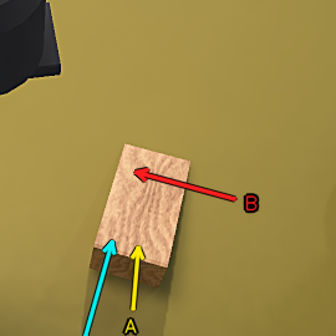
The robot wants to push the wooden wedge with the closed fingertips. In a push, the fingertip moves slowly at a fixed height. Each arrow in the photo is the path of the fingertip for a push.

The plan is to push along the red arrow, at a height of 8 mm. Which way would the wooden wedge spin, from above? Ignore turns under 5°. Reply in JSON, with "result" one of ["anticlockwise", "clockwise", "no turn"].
{"result": "anticlockwise"}
